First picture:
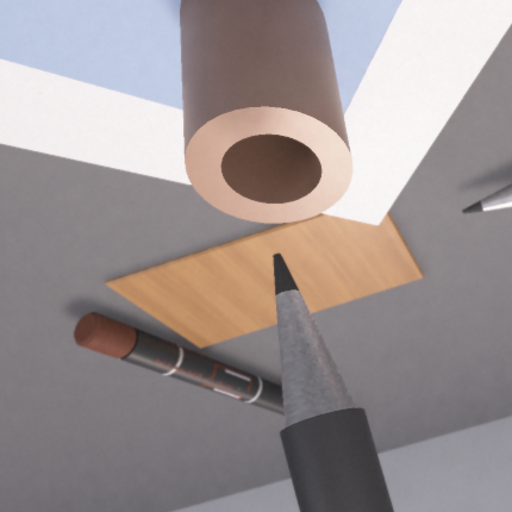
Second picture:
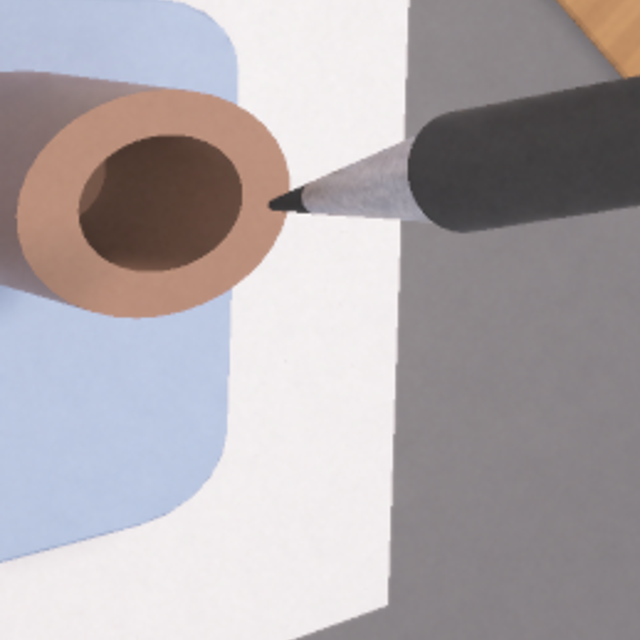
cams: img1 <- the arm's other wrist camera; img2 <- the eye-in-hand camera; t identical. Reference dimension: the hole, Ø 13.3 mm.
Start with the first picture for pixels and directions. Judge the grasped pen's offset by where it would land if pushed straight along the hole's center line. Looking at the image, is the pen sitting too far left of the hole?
Yes
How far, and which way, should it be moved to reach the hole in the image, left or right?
0.7 mm right
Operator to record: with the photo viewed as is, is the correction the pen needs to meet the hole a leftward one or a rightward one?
Rightward
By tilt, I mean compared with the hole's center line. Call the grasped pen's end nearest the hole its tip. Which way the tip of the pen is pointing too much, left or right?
It points too much to the left.
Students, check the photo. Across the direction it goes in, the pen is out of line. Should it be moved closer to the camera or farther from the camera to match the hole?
Closer
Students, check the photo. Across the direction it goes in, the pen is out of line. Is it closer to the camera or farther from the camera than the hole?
Farther
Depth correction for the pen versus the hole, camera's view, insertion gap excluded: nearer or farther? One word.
nearer
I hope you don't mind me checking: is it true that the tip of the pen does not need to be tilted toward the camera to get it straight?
Yes
